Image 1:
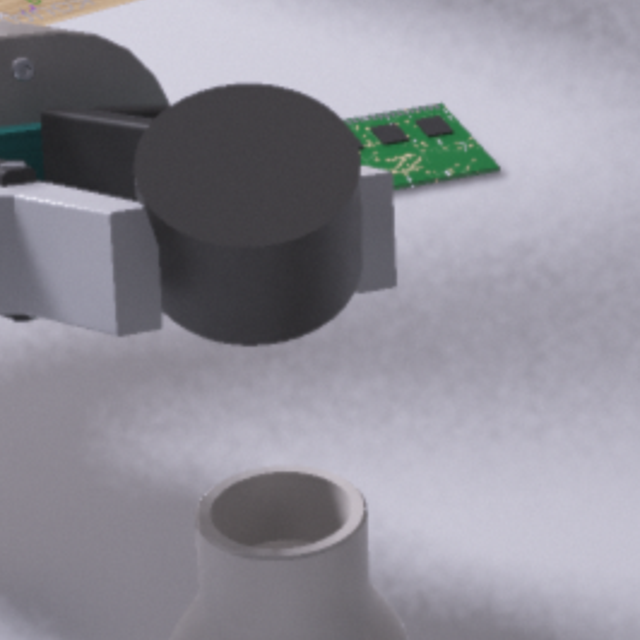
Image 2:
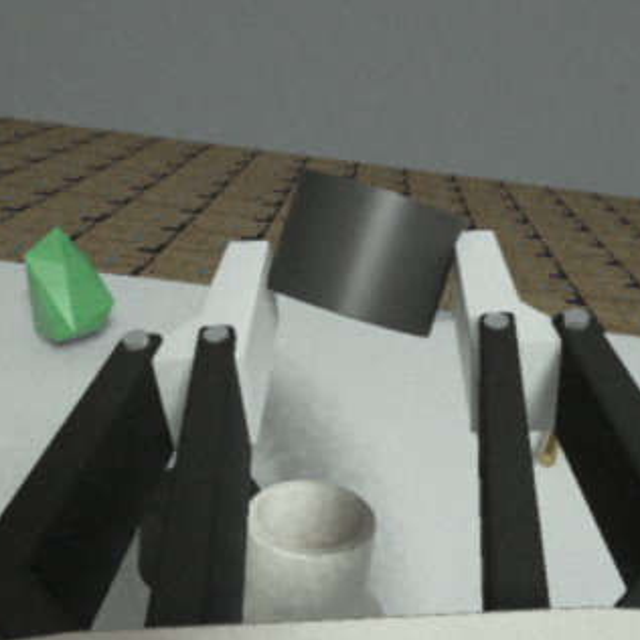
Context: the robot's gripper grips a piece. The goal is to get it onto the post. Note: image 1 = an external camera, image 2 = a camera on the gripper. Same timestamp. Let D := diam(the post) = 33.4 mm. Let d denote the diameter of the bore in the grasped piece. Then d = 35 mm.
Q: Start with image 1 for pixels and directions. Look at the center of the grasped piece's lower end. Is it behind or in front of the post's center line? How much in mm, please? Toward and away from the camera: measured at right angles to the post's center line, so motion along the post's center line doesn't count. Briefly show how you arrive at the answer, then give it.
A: Image 1: lower end at (253, 264), post at (281, 509)
Image 2: lower end at (346, 311), post at (311, 515)
Let g be the gap along the axis, d the offset away from image 1's camera, and s the offset to the right in image 1
s ≈ -2.9 mm
In image 1 it looks 45.8 mm out along the axis: 0.83 g + 0.56 d = 45.8
In image 2 it looks 45.5 mm out along the axis: 0.83 g - 0.47 d + 0.31 s = 45.5
Solving: g = 55.6 mm, d = -0.6 mm
Answer: 0.6 mm in front
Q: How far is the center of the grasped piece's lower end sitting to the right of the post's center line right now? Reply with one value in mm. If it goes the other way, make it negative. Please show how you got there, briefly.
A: Lower end at (253, 264), post at (281, 509)
Gap along the axis ≈ 55.6 mm
Pushed straight on, it lands at (266, 512)
Its miss has a component of 14.9 px to the left
Scale that way ≈ 5.19 px/mm
Offset = 14.9 / 5.19 = 2.9 mm
Answer: -2.9
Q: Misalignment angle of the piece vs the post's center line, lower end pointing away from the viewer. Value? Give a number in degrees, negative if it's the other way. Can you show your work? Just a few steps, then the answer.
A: If it were straight, the piece would be seen about 61° from end-on
It's seen about 41° from end-on
Its upper end leans 61 - 41 = 20° toward the viewer, so its lower end points away from the viewer
Answer: 20
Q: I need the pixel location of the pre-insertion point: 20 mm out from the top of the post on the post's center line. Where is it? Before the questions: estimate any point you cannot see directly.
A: (277, 423)
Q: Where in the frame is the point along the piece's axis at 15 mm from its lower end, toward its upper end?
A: (250, 210)
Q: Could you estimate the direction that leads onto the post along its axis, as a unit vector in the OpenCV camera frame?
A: [-0.06, 0.85, 0.52]
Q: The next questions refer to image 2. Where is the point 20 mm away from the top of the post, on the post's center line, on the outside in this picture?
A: (319, 444)
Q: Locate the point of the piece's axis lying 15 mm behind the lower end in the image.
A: (366, 250)
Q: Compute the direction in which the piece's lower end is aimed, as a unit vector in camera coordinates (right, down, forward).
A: [-0.30, 0.95, -0.02]
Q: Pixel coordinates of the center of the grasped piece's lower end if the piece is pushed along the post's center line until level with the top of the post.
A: (322, 518)
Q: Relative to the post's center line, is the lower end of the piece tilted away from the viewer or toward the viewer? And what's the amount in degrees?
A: 17° toward
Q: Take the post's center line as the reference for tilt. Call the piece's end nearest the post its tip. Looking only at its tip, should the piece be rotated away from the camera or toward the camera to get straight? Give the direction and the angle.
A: Away from the camera, 17°
